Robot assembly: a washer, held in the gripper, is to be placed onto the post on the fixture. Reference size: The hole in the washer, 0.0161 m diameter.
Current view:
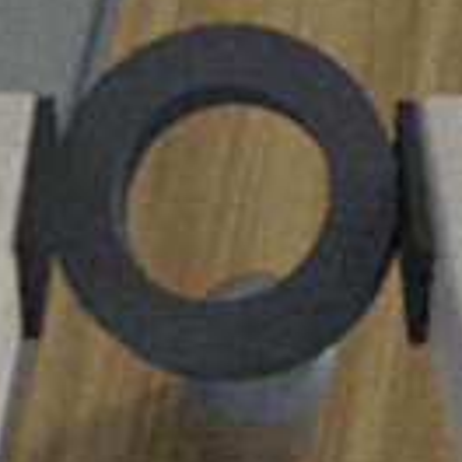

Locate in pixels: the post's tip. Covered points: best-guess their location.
(259, 341)

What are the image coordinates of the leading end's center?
(230, 207)

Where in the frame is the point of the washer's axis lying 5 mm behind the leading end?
(219, 191)

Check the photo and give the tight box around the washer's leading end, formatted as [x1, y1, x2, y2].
[65, 44, 402, 383]

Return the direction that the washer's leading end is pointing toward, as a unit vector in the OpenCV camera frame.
[0.20, 0.41, 0.89]

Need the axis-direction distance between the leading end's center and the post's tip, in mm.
24.8 mm

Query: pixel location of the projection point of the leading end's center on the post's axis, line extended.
(265, 251)

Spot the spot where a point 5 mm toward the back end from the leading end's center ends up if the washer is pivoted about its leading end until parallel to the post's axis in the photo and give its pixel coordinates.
(231, 184)

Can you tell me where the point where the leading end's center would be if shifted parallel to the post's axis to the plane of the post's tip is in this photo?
(229, 303)

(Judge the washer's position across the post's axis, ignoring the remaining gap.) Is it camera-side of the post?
No.

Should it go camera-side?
Yes.

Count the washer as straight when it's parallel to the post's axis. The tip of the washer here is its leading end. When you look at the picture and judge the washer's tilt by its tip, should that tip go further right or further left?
The tip should go further left.

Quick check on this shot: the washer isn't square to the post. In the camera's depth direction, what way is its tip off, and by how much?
Away from the camera, 6°

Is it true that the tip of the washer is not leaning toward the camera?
Yes

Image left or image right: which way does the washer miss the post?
Image left

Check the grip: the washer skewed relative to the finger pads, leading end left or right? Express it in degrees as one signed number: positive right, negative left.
10
